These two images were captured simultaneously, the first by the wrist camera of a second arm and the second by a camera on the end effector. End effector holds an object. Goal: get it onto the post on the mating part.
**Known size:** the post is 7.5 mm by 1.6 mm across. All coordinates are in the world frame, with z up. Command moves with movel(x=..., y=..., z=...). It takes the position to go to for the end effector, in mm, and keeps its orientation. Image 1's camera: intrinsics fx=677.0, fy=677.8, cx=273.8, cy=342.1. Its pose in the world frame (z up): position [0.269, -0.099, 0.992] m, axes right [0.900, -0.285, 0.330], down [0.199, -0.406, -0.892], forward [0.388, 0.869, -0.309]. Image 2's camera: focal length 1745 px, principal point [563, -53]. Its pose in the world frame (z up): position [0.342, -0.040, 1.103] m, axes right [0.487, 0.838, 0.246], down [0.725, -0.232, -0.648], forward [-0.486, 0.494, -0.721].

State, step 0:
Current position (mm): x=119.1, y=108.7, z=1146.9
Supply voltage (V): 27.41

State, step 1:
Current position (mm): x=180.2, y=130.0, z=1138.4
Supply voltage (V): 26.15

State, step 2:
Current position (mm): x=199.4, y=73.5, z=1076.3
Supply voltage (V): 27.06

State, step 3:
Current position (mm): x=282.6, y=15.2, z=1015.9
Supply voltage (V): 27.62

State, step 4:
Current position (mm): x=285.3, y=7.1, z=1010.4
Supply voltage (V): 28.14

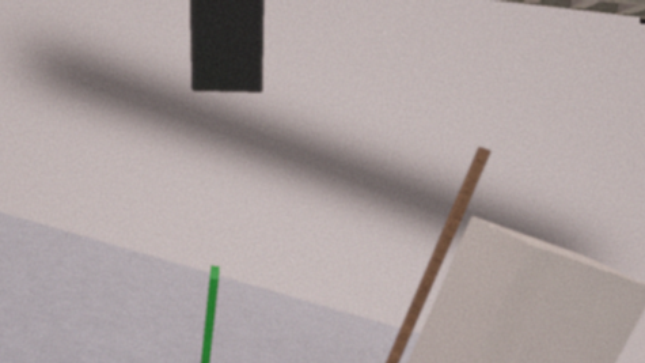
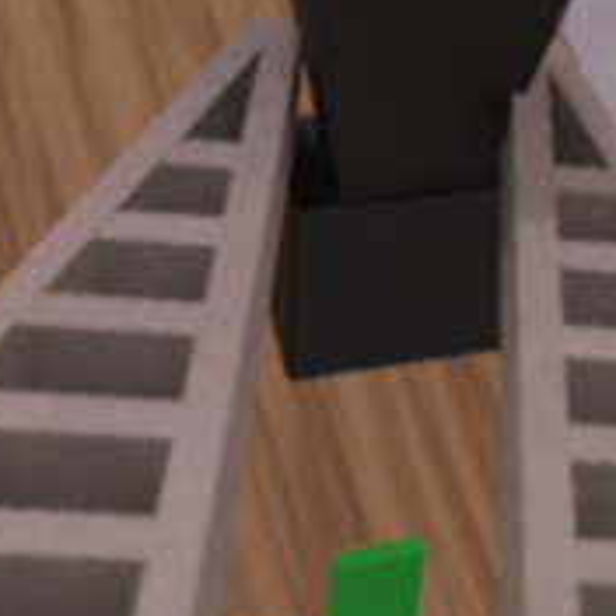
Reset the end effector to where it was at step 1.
movel(x=180.2, y=130.0, z=1138.4)
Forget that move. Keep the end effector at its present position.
movel(x=285.3, y=7.1, z=1010.4)
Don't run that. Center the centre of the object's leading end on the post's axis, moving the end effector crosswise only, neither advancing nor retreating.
movel(x=286.4, y=8.6, z=1010.6)
